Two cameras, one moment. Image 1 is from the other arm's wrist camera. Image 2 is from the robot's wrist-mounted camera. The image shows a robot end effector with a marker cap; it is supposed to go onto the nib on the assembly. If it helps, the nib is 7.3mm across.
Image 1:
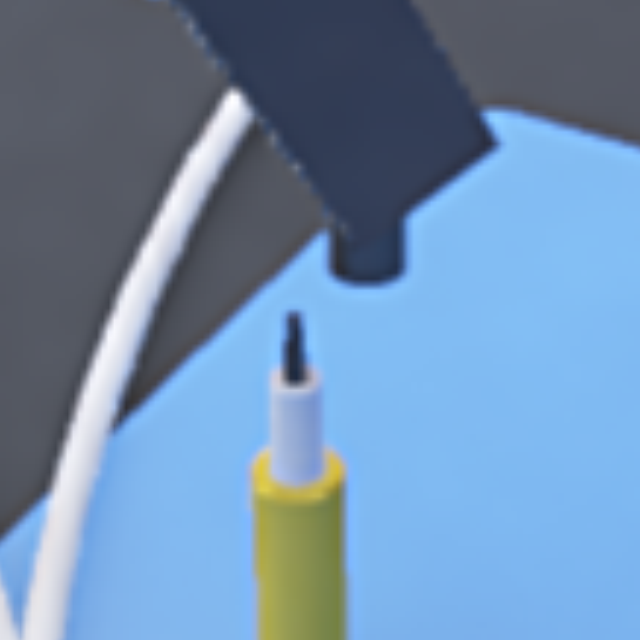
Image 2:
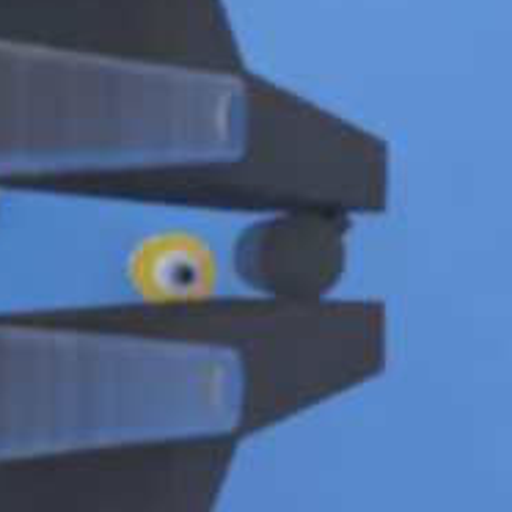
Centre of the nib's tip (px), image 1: (293, 315)
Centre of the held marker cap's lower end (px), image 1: (367, 265)
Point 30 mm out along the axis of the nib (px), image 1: (287, 109)
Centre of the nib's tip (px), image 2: (187, 275)
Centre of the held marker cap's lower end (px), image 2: (269, 256)
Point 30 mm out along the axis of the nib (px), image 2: (205, 280)
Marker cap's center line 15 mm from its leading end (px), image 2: (285, 256)
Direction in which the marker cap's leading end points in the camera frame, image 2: [-0.16, 0.00, 0.99]
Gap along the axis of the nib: 2.4 mm
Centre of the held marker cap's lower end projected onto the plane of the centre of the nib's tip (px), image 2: (267, 256)
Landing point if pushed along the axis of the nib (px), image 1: (367, 281)

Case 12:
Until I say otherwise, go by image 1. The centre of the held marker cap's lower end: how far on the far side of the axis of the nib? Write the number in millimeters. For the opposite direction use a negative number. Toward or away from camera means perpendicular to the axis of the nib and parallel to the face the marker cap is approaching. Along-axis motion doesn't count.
7.2

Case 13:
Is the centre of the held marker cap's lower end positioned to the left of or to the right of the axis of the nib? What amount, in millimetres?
9.3 mm right

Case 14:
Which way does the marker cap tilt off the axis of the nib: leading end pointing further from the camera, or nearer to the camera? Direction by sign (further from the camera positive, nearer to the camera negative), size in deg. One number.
0

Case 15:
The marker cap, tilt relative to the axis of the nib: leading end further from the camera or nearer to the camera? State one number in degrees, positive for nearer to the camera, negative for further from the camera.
0

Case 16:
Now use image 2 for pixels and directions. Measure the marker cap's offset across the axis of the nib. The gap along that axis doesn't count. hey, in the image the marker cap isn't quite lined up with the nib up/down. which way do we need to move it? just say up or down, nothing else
down

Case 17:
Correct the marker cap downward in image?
Yes
